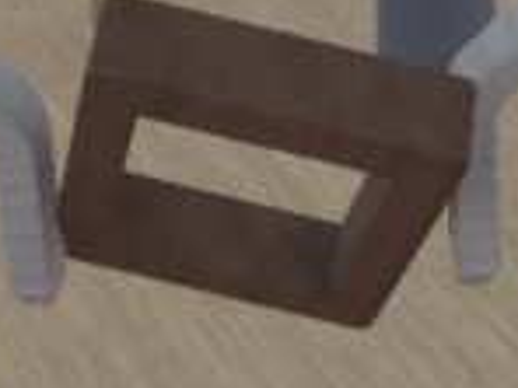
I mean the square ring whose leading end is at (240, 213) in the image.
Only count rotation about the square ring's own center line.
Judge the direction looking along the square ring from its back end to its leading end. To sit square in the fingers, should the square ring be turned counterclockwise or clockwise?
clockwise
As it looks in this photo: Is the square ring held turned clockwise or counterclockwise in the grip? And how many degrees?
16.7° clockwise
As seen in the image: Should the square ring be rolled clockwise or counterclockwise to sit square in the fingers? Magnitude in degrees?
16.7° counterclockwise
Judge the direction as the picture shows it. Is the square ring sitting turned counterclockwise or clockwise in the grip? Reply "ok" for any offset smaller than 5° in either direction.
clockwise
